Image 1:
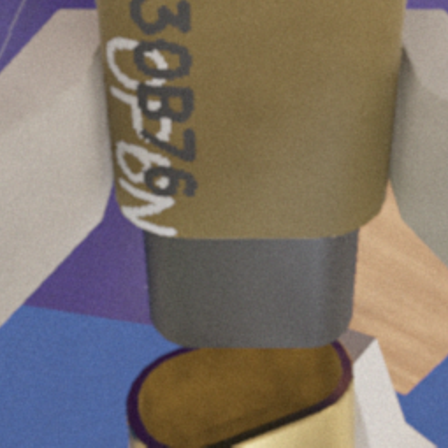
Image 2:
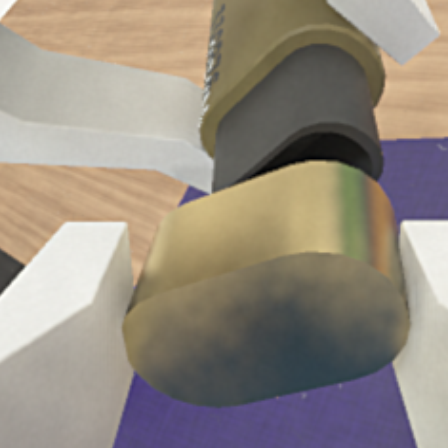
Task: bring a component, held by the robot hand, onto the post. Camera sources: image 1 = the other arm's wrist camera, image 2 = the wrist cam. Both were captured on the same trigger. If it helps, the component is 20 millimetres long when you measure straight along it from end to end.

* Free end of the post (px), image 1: (251,300)
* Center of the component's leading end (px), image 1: (242,378)
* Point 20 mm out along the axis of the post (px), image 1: (251,388)
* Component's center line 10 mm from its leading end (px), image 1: (245,430)
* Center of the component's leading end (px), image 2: (270,242)
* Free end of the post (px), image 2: (293,193)
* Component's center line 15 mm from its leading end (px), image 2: (261,313)
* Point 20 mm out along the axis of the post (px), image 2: (298,288)
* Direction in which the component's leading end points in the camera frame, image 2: [0.11, -0.61, 0.79]
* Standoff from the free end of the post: 12.4 mm
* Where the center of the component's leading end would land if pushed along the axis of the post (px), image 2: (269,186)
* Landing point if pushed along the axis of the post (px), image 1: (241,320)
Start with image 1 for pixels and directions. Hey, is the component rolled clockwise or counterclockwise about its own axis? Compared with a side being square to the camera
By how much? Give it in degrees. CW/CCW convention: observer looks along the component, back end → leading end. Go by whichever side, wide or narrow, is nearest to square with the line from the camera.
Clockwise, 18°
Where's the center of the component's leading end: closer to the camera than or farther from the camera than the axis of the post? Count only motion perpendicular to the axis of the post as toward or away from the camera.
Closer
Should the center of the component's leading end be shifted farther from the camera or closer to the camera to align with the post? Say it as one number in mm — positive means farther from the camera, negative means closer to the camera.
3.9
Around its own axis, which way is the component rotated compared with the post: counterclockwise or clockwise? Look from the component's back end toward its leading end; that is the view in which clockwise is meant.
Clockwise
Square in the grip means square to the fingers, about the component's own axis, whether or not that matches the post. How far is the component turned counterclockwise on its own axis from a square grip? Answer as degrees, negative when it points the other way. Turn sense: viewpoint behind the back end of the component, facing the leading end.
25
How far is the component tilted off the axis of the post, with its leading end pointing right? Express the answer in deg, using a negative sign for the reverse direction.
-3
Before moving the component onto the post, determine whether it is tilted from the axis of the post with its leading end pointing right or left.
Left
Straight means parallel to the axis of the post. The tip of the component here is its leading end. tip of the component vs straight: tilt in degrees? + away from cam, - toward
+10°
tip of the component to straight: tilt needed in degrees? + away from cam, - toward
-10°
